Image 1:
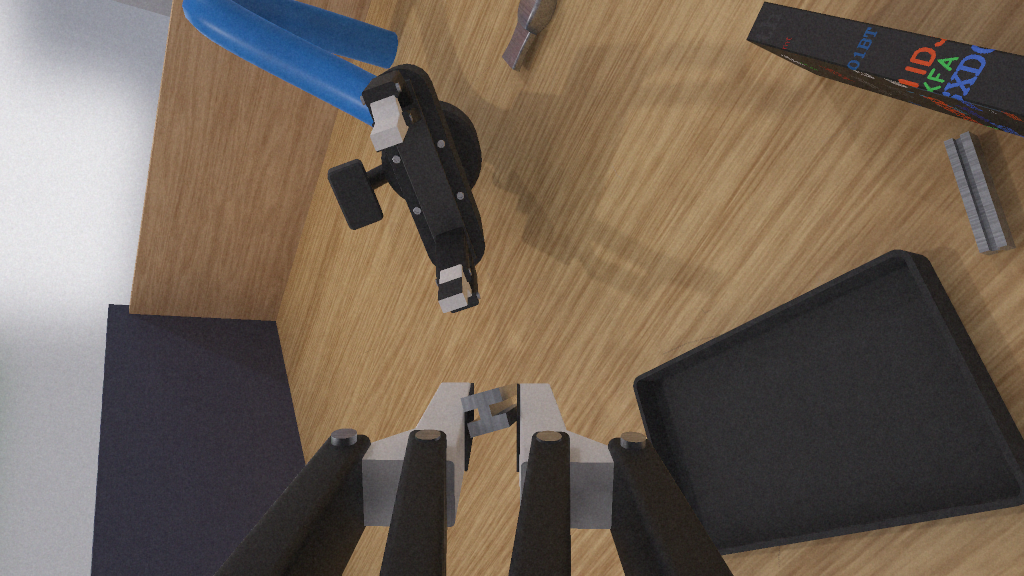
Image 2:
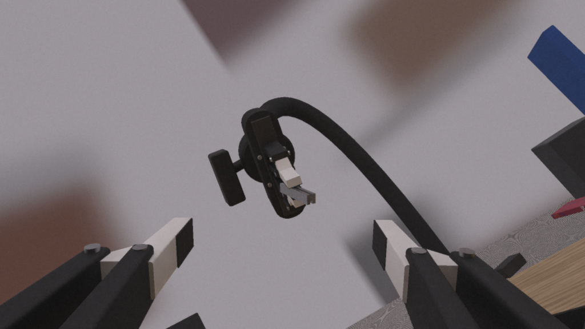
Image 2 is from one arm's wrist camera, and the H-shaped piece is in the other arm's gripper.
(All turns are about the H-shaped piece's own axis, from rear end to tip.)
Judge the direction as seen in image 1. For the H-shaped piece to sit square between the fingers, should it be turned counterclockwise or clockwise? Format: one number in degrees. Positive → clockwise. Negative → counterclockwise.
+16
